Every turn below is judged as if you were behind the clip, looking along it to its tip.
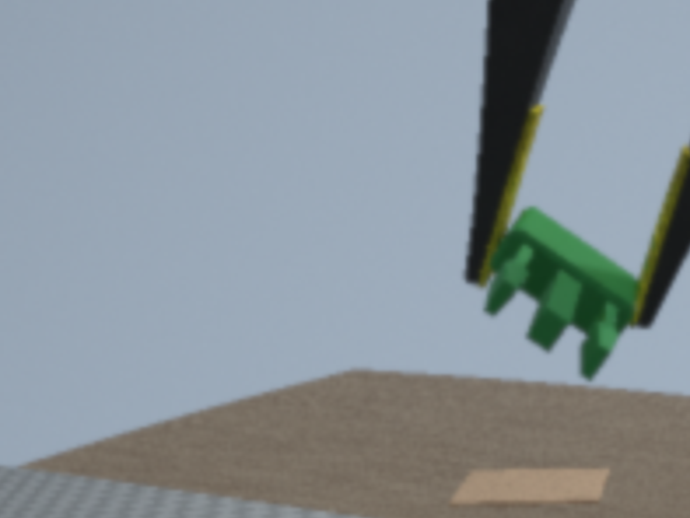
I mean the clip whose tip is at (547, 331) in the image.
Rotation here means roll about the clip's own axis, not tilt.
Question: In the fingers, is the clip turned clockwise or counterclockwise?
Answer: Counterclockwise

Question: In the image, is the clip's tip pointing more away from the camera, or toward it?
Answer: Toward
